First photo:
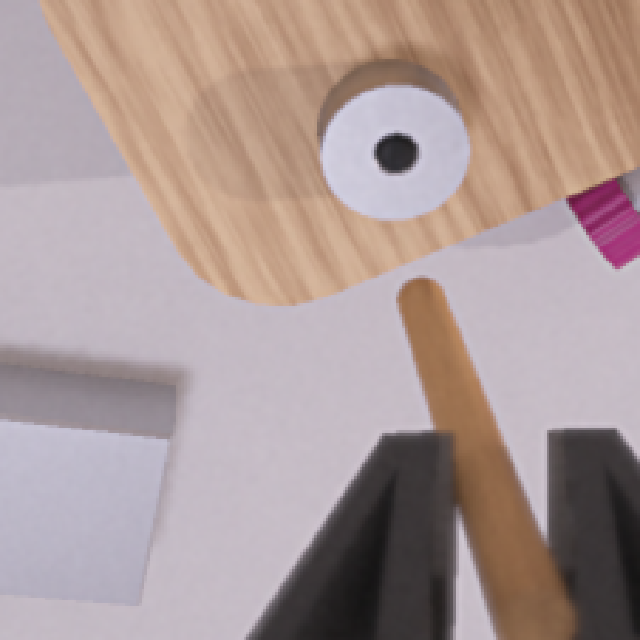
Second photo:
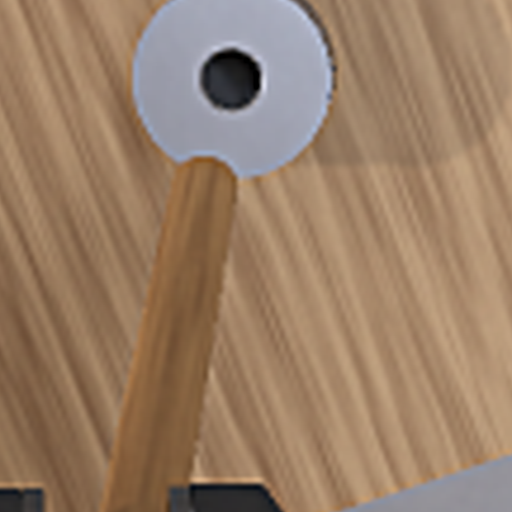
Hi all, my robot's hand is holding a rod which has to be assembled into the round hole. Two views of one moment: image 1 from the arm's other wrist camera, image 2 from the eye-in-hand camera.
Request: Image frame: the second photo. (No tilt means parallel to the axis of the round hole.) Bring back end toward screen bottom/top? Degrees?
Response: Toward screen top, 15°

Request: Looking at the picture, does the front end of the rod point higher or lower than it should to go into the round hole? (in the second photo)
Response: higher

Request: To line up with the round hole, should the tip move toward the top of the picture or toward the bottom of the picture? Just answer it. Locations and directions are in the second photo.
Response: Up

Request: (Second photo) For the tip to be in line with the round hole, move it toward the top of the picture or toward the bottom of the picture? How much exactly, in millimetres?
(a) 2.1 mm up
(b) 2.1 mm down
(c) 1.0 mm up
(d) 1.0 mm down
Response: a
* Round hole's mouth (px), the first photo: (396, 154)
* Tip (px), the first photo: (421, 300)
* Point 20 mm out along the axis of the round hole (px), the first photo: (417, 247)
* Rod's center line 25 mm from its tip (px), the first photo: (453, 392)
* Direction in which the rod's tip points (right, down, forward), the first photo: [-0.16, -0.24, 0.96]
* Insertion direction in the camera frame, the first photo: [-0.17, -0.48, 0.86]
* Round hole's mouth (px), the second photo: (231, 80)
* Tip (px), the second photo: (204, 186)
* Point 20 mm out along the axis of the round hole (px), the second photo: (207, 119)
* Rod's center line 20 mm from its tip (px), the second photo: (175, 341)
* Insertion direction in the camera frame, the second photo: [0.11, -0.20, 0.97]
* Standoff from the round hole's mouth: 33.3 mm
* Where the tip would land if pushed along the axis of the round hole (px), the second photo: (244, 108)
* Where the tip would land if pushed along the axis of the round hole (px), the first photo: (385, 136)

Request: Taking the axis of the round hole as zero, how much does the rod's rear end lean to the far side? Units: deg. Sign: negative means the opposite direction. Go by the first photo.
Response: -15

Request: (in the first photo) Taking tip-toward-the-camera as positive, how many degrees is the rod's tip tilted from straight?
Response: -15 degrees
